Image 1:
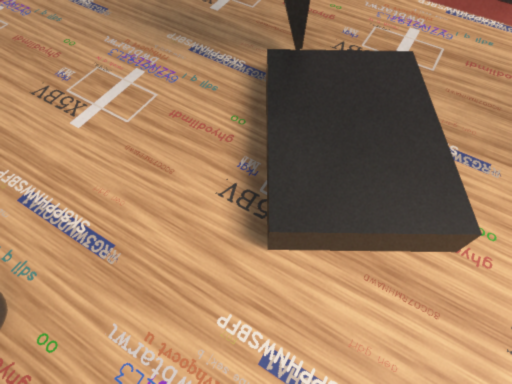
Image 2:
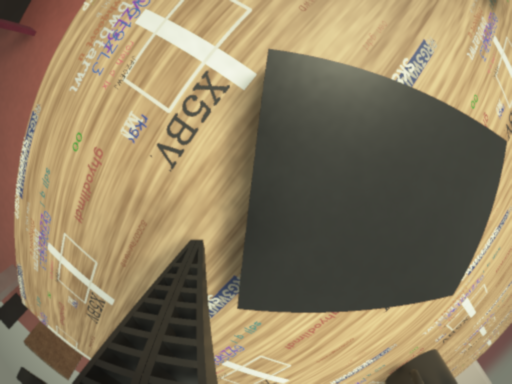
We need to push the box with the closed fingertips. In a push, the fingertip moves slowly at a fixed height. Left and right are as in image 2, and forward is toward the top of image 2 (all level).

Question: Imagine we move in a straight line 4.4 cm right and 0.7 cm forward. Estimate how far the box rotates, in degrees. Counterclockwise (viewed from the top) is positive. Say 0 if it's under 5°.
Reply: 0
